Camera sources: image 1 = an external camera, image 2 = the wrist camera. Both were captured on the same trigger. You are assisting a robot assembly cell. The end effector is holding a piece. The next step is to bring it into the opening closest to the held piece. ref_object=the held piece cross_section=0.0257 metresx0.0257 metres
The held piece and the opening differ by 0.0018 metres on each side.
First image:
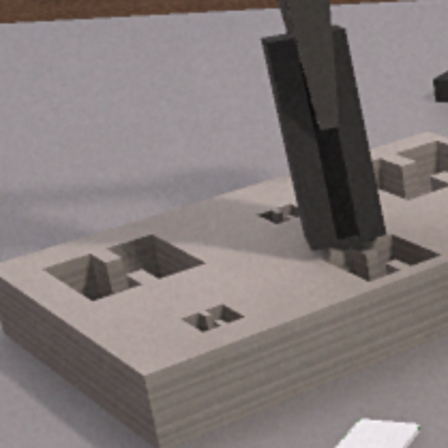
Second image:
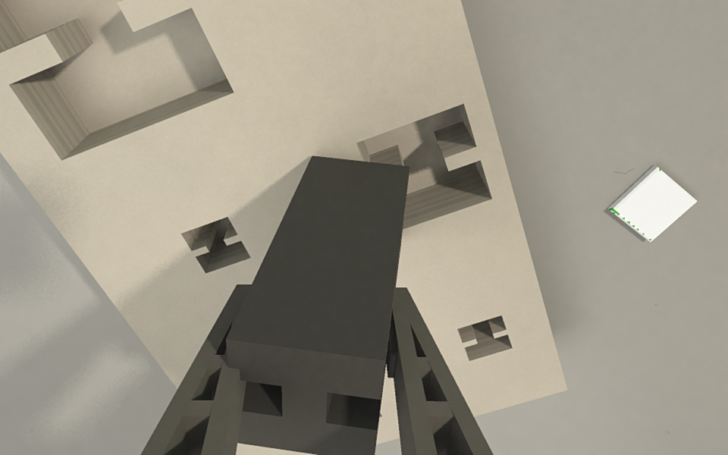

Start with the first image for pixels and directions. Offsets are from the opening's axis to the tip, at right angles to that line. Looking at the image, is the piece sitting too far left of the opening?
Yes

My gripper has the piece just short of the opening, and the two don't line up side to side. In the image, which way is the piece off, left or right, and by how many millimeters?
Left, 11 mm

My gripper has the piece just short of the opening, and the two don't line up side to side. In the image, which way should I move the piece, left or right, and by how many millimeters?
Right, 11 mm

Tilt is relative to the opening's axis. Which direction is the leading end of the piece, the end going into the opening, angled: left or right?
right

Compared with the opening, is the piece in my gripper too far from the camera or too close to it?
It's too far from the camera.

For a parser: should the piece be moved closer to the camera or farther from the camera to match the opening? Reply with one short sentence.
It should be moved closer to the camera.

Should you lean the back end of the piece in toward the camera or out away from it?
toward
